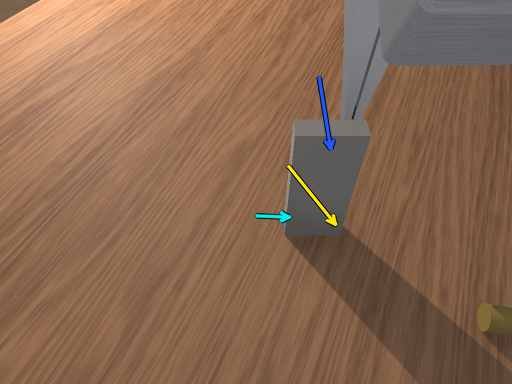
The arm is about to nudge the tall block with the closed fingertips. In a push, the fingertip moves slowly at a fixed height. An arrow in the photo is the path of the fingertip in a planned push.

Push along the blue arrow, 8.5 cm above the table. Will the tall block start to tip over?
Yes
